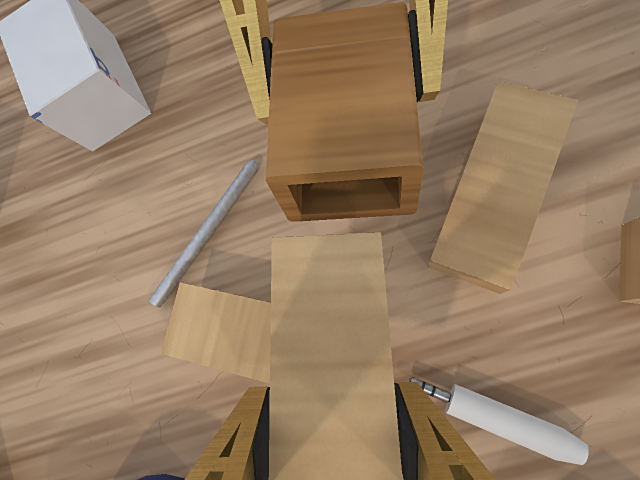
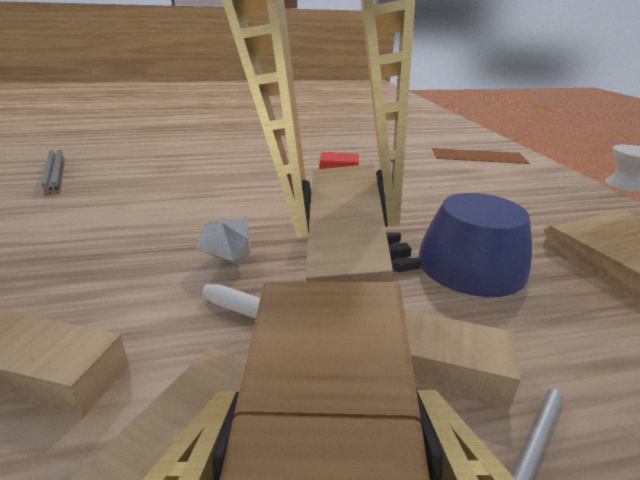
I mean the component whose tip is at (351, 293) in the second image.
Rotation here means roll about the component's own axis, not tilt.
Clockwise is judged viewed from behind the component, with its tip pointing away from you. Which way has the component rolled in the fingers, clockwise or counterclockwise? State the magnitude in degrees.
counterclockwise, 2°
